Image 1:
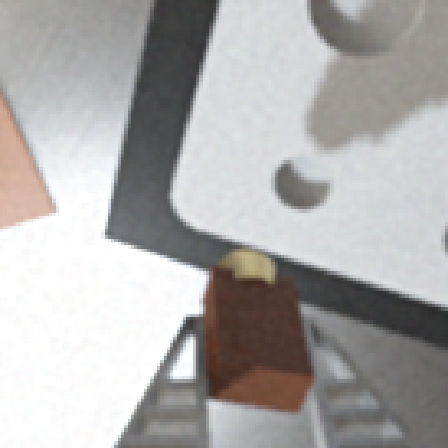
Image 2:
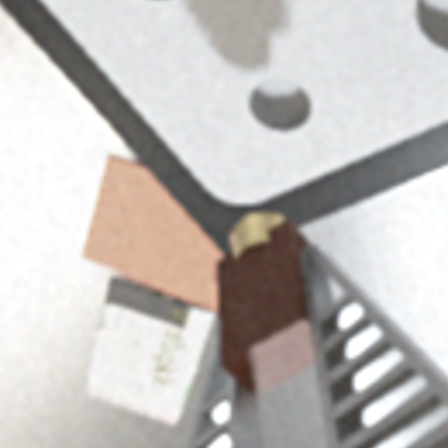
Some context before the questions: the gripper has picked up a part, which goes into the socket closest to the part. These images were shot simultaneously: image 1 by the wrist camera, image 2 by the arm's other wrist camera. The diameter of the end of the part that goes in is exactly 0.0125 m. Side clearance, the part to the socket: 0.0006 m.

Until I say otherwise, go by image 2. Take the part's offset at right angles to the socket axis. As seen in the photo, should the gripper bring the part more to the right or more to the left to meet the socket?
It should bring it more to the left.
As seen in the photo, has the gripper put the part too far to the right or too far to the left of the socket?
It has put it too far to the right.
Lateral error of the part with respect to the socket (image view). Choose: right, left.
Right
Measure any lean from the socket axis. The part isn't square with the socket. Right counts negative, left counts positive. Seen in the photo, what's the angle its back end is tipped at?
-14°
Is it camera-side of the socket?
No.
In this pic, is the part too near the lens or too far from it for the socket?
Too far
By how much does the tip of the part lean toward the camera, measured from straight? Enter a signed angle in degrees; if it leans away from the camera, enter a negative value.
-6°
